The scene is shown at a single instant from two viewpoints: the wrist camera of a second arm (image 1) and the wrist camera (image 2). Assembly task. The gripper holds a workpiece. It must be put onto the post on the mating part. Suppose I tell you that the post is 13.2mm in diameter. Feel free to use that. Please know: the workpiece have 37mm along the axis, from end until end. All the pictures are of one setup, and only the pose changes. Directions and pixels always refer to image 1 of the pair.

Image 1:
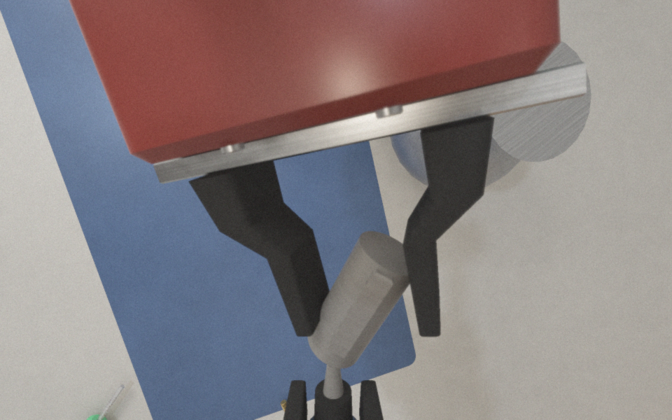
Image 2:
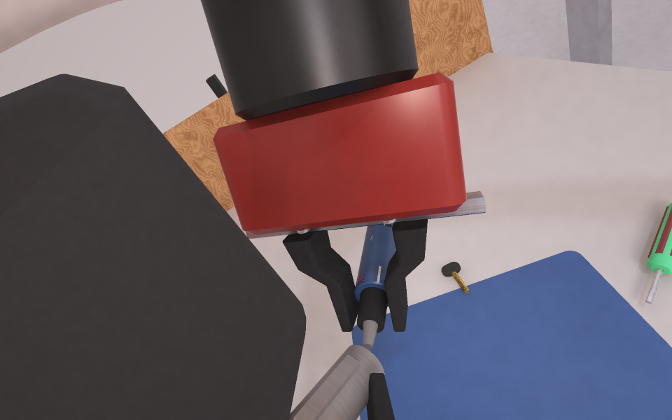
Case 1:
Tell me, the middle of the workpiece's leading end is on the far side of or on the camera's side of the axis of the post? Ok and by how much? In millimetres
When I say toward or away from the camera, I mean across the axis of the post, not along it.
0.2 mm to the far side
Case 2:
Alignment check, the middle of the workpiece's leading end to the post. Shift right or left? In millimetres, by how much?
0.1 mm left
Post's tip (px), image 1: (333, 363)

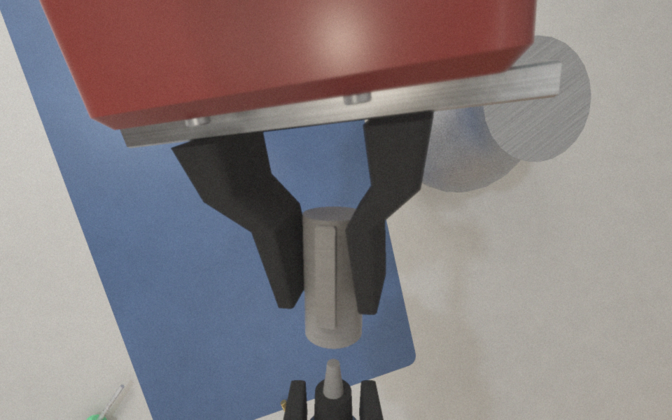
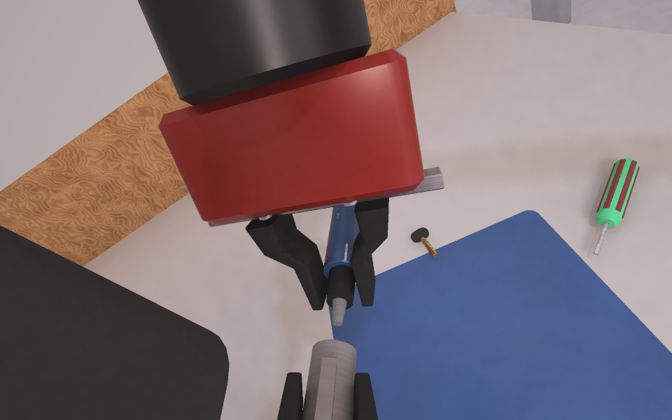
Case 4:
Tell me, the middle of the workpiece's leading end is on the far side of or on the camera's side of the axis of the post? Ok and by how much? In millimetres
0.0 mm
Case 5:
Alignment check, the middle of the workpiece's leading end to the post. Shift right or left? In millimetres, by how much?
0.1 mm left
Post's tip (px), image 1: (333, 363)

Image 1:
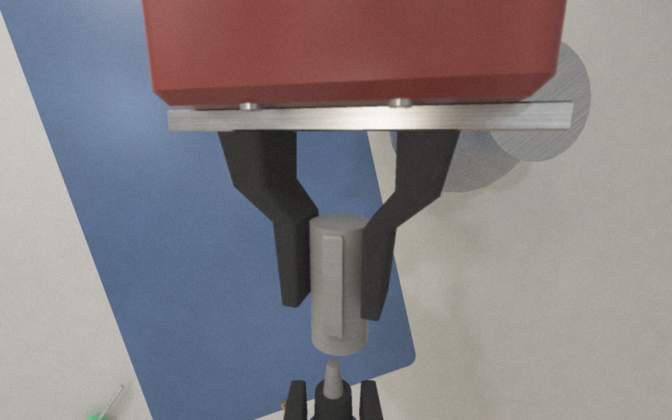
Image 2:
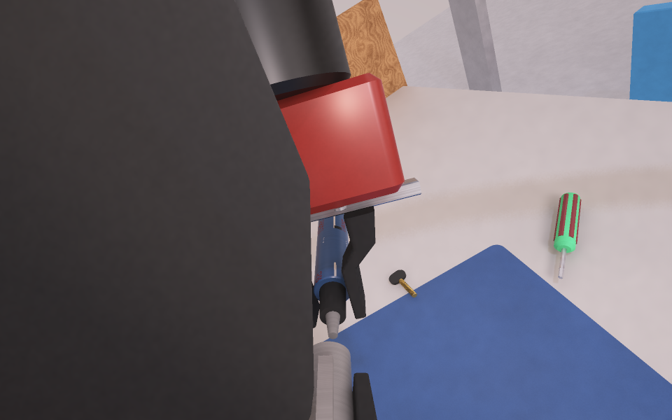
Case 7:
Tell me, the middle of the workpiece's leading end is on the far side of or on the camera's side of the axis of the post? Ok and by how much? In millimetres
0.3 mm to the far side
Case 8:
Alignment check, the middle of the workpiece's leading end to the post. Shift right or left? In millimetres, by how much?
1.9 mm left
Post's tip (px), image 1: (333, 363)

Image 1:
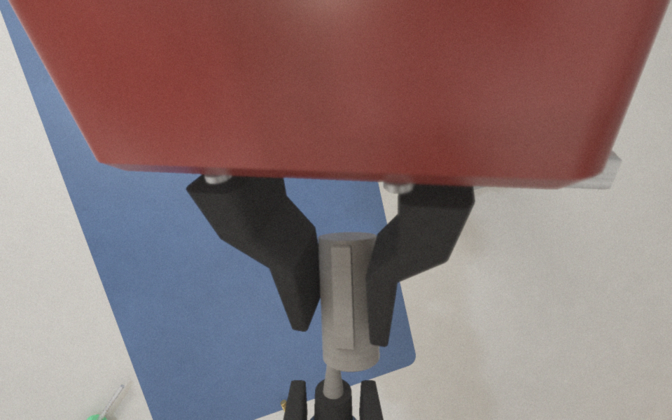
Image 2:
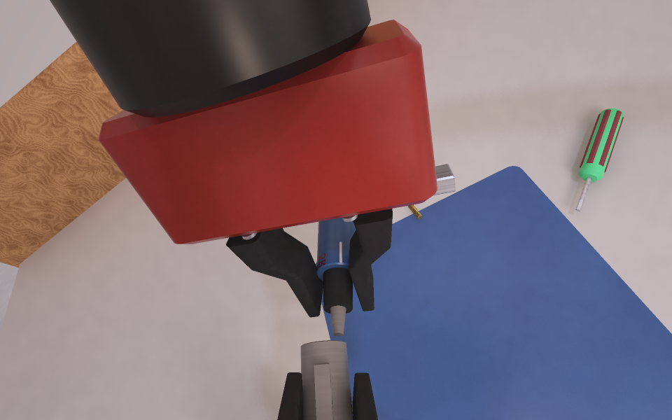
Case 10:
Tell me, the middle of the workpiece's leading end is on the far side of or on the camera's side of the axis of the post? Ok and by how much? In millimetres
1.6 mm to the camera's side
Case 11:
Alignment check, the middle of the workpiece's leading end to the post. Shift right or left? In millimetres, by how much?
5.5 mm left
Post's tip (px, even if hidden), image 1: (333, 363)

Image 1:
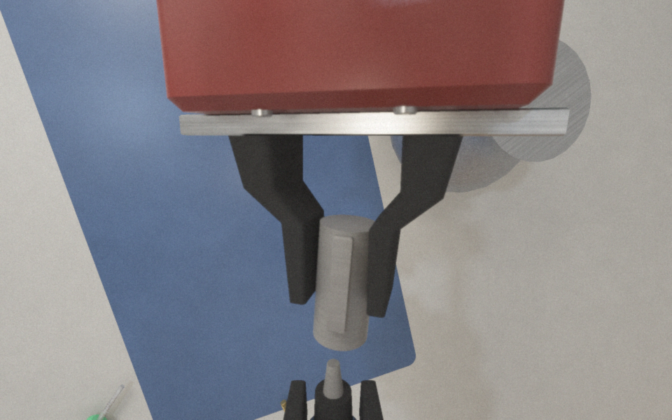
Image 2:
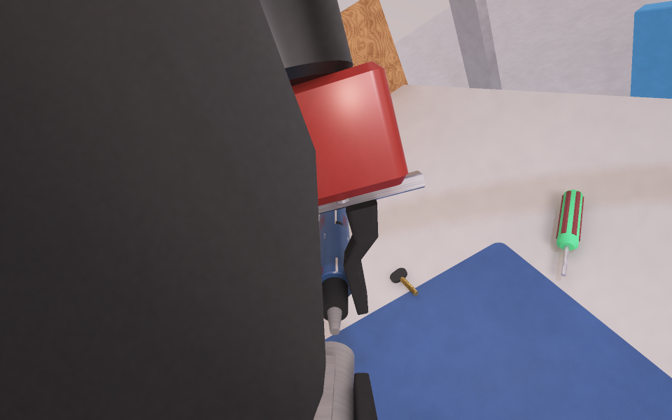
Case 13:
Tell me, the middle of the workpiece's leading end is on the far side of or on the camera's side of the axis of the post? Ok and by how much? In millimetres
4.1 mm to the far side
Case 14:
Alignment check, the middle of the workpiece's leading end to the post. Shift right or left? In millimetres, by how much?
2.1 mm left
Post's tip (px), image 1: (333, 363)

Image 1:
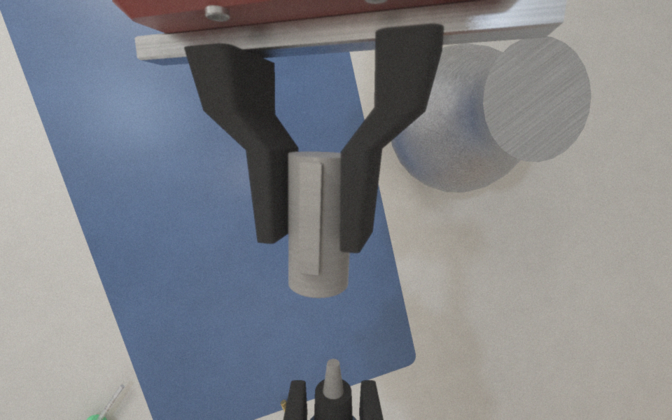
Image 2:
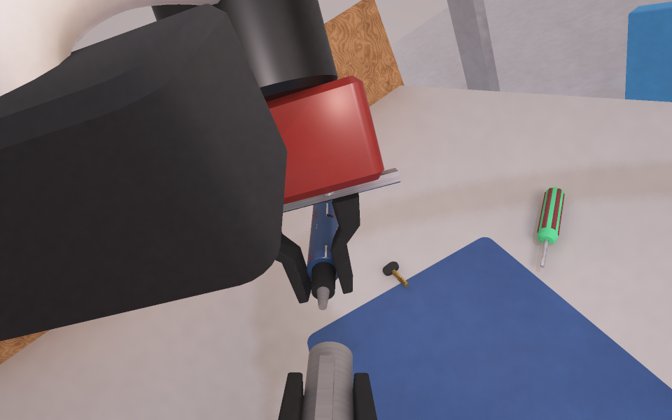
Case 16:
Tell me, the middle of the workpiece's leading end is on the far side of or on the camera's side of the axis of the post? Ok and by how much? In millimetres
0.9 mm to the camera's side
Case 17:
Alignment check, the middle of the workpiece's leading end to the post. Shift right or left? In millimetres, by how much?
4.4 mm right
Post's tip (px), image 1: (333, 363)
